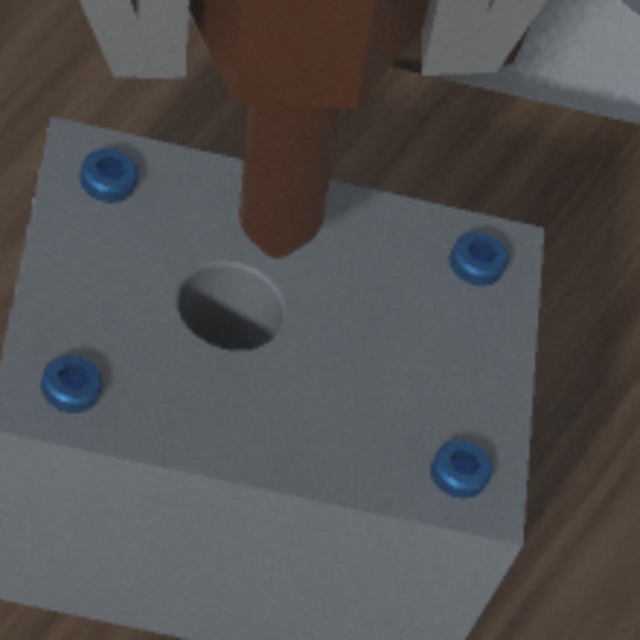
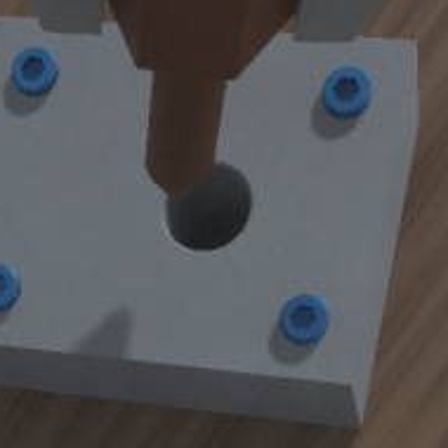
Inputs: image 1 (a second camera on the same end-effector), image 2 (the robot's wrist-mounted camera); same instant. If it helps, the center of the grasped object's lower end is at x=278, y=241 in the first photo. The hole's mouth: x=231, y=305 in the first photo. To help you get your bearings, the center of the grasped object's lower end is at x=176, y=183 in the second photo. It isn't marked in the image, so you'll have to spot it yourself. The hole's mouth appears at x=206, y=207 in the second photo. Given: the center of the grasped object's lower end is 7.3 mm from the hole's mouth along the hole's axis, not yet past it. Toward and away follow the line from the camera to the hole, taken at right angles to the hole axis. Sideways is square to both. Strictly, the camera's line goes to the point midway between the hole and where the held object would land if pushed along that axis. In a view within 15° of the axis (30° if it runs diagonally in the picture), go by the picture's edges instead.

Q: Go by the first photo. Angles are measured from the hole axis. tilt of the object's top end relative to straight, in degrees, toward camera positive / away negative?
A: +15°

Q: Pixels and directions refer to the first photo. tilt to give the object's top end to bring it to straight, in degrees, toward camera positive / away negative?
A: -15°

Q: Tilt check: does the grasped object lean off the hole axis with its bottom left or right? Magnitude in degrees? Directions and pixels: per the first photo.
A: right, 7°

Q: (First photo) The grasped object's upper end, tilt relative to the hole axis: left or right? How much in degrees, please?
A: left, 7°
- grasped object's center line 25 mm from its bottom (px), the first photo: x=303, y=28
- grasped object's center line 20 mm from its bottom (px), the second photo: x=192, y=51
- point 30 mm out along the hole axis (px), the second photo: x=159, y=86
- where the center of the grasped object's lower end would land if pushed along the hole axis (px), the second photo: x=187, y=208
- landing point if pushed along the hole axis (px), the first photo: x=254, y=307

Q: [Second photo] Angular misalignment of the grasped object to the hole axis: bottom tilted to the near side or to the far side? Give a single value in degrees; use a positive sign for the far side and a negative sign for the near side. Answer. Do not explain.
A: -7
